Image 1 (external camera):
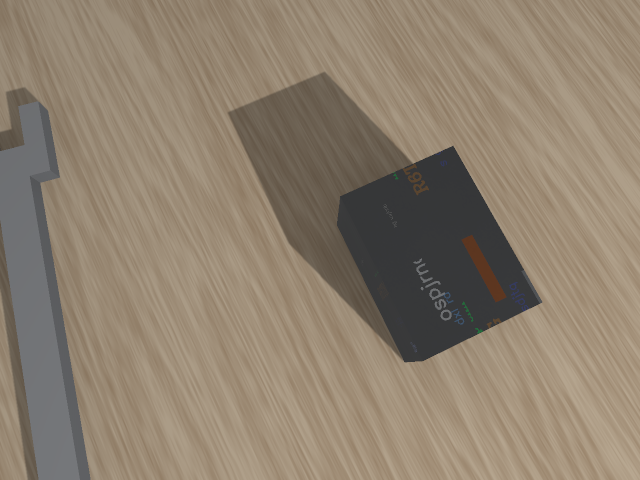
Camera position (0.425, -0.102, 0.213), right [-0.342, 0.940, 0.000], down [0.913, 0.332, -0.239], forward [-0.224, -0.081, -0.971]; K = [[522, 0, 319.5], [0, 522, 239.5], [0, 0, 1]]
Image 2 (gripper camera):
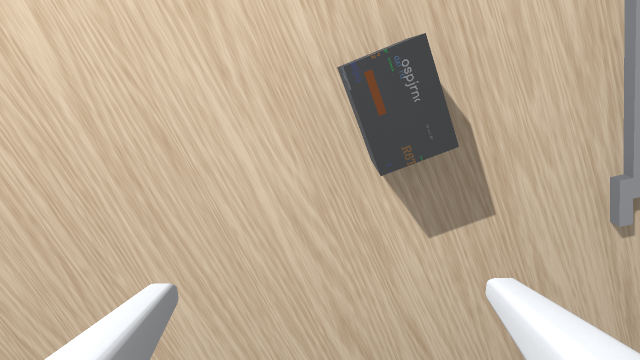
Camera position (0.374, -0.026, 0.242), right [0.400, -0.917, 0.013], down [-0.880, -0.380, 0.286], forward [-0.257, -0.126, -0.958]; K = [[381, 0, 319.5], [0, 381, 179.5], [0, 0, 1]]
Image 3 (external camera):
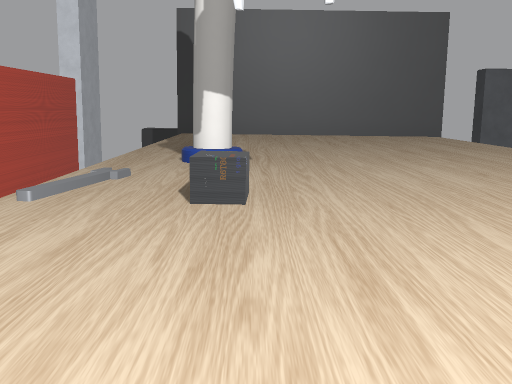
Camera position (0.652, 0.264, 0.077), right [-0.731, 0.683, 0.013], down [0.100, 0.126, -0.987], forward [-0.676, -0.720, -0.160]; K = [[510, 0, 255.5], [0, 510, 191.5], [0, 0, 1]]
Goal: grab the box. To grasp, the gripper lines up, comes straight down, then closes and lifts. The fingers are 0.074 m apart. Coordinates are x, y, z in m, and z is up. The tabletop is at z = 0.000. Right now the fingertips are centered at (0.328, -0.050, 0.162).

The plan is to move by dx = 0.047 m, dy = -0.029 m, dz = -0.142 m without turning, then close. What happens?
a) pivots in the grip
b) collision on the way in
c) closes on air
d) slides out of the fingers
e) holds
e

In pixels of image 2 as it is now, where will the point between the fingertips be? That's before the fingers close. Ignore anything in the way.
(401, 102)

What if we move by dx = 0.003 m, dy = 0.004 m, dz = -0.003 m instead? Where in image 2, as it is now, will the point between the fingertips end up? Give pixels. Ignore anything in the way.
(322, 267)

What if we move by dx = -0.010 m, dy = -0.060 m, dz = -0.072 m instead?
(437, 264)

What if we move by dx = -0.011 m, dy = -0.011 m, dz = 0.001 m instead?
(352, 344)
